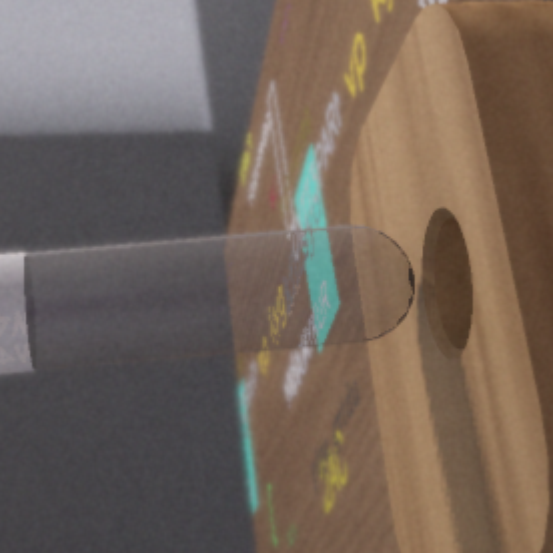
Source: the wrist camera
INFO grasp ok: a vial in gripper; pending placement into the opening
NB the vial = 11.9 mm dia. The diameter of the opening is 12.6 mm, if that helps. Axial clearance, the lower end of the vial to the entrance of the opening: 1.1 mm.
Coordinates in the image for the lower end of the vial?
(411, 278)

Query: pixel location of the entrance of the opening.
(445, 283)

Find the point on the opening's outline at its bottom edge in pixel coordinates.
(450, 349)

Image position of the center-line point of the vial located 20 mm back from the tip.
(216, 295)

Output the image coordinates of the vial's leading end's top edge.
(410, 266)

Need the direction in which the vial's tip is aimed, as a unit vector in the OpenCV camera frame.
[1.00, -0.09, 0.00]

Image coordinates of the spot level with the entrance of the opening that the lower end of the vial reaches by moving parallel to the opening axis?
(422, 278)

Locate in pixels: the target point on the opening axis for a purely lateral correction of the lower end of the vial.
(434, 283)

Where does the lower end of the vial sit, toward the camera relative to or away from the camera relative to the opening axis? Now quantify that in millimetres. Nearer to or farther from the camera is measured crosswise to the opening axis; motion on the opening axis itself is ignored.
7.1 mm away

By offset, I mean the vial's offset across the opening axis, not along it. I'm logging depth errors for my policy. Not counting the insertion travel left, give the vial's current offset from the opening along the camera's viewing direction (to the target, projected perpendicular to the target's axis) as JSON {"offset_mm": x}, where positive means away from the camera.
{"offset_mm": 7.1}

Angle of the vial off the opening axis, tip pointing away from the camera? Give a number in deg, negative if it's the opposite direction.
-2

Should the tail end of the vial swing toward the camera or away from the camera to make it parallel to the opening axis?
toward

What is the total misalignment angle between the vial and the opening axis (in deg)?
4
